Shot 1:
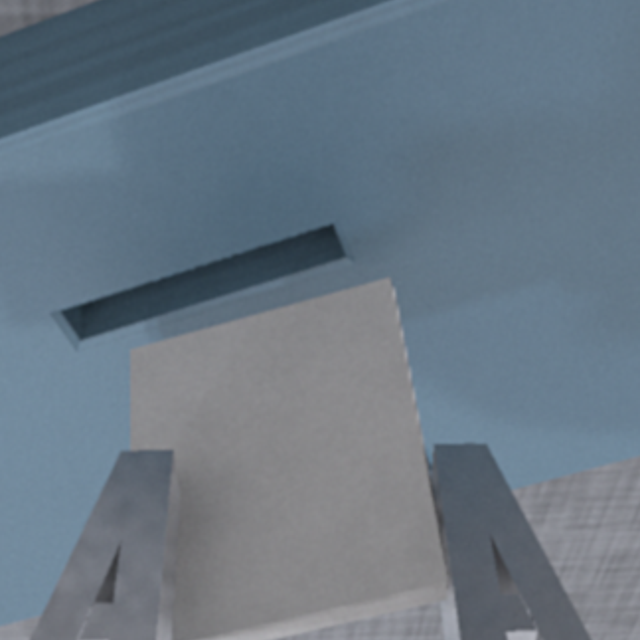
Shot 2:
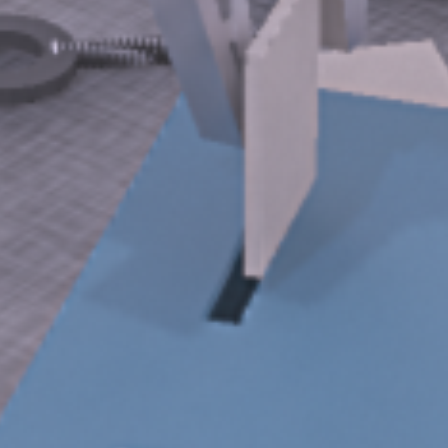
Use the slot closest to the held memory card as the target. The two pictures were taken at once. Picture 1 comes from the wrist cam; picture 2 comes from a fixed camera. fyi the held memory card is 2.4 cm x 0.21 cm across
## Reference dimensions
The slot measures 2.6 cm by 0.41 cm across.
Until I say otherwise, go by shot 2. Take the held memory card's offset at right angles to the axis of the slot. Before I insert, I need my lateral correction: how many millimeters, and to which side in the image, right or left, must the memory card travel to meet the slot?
3.8 mm, left
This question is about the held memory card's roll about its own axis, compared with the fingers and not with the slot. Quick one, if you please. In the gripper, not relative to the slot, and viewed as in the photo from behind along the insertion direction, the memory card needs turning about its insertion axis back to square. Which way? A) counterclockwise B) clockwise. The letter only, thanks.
B
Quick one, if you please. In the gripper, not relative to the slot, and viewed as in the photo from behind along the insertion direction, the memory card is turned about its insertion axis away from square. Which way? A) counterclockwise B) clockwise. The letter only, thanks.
A
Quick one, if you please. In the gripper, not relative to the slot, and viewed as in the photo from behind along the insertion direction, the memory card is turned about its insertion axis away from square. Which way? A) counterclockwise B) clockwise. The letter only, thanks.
A
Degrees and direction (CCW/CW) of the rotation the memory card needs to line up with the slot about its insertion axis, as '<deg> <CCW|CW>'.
2 CCW
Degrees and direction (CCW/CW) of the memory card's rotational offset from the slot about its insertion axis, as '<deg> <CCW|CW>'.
2 CW
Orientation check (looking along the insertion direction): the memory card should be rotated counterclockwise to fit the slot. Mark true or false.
True
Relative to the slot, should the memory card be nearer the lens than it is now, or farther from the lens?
Nearer
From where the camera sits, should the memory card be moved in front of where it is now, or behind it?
in front
